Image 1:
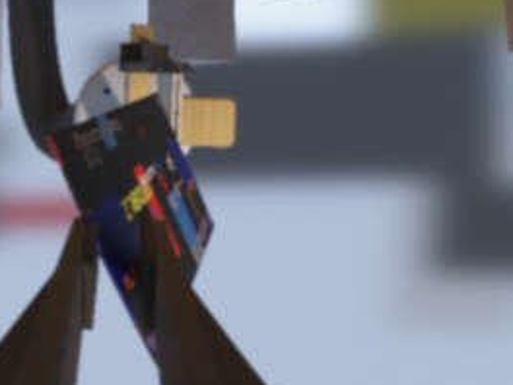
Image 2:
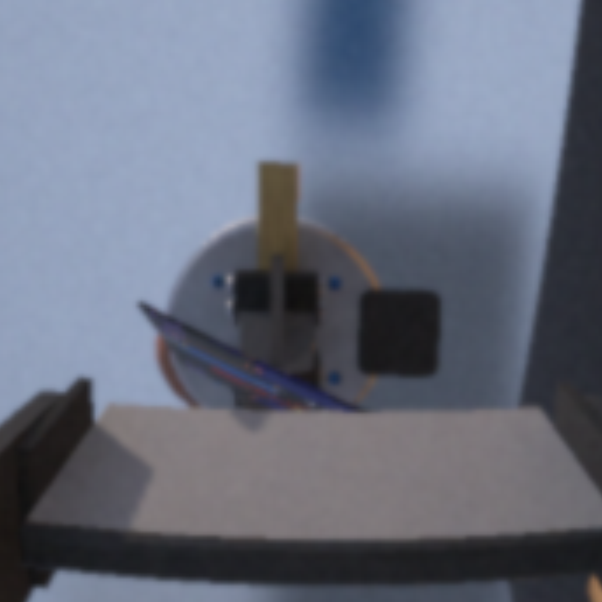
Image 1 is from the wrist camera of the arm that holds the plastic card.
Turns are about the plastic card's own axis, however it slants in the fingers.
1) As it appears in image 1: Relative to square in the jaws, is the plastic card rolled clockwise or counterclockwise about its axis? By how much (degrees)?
counterclockwise, 26 deg
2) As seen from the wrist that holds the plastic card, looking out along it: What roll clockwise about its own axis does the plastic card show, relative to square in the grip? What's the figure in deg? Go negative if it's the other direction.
-26
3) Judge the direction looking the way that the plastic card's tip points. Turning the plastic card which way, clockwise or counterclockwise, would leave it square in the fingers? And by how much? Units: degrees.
clockwise, 26 deg
